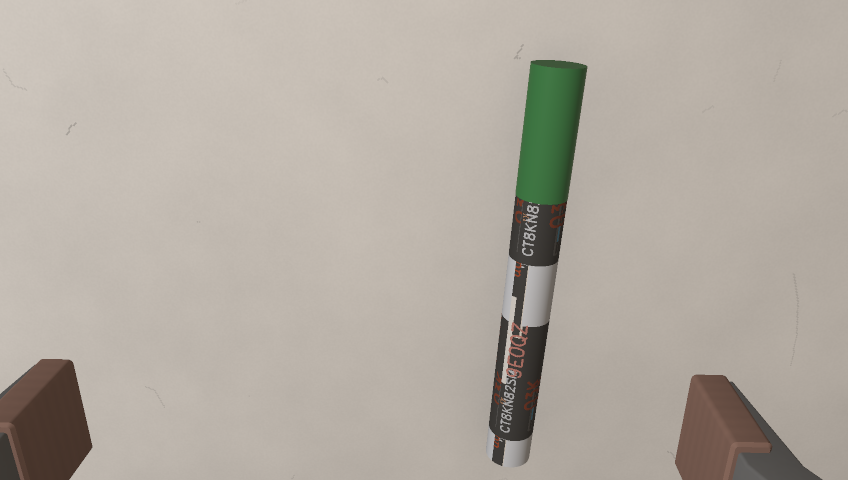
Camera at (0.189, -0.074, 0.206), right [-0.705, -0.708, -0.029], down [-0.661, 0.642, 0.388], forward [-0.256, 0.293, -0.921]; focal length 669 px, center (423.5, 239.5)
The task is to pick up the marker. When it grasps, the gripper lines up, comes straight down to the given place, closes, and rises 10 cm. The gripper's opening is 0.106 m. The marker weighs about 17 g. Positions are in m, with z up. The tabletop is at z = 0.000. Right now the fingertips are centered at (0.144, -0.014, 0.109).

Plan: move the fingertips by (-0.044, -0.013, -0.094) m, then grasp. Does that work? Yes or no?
No

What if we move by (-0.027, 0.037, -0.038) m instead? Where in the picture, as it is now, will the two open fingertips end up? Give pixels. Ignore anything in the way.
(165, 458) and (579, 469)

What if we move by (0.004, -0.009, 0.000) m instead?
(90, 360) and (707, 375)

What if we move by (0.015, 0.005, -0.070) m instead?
(156, 226) and (547, 233)

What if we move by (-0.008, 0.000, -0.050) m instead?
(210, 300) and (635, 309)

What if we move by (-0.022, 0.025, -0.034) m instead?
(170, 429) and (603, 441)

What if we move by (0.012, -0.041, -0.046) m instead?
(249, 135) and (736, 143)
